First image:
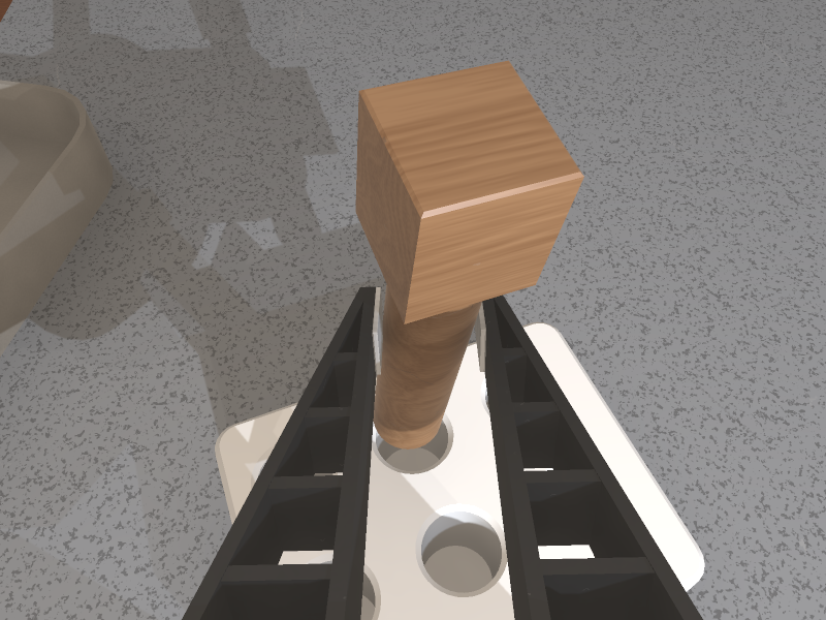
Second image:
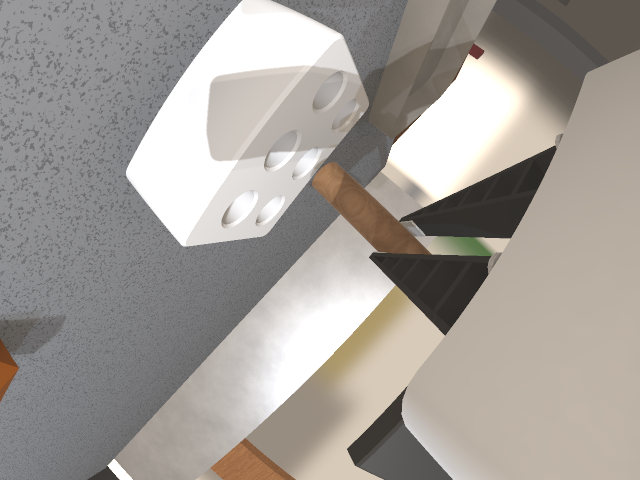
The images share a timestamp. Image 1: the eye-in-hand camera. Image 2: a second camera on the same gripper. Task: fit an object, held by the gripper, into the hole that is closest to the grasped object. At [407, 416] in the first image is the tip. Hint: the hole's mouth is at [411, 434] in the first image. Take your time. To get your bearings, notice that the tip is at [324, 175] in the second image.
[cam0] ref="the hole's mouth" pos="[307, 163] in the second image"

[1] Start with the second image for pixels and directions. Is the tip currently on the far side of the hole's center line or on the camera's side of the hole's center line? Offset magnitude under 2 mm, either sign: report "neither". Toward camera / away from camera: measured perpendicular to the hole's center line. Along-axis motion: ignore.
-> neither

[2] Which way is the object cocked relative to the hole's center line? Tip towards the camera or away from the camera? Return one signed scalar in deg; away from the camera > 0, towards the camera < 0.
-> 8

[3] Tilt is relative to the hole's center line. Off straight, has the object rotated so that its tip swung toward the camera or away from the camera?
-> Away from the camera
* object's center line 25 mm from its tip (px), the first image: [416, 372]
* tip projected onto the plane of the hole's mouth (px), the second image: [308, 161]
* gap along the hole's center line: 11.3 mm
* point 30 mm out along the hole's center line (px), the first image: [410, 373]
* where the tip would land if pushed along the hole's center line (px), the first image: [407, 437]
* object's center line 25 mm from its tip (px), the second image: [359, 208]

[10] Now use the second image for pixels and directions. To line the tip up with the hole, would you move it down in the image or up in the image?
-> down

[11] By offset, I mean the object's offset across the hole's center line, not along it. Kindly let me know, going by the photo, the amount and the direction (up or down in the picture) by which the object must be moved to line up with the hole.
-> Down, 1.2 mm

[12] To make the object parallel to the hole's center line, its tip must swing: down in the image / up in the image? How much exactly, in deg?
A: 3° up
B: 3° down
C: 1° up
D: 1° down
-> B

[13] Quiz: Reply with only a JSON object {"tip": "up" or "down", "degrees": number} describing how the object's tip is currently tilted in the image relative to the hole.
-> {"tip": "up", "degrees": 3}
